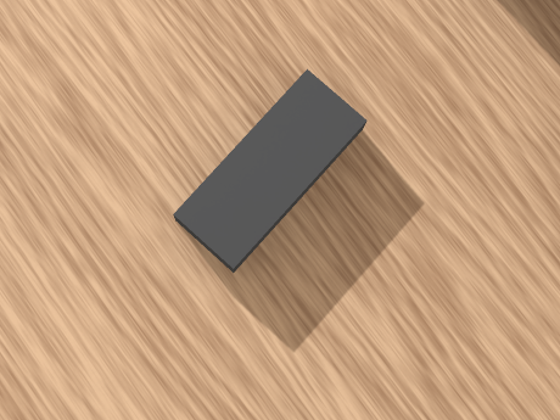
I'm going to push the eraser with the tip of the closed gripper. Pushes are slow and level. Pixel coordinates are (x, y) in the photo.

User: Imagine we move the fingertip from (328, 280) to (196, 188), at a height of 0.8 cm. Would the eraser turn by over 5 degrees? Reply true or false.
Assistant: true
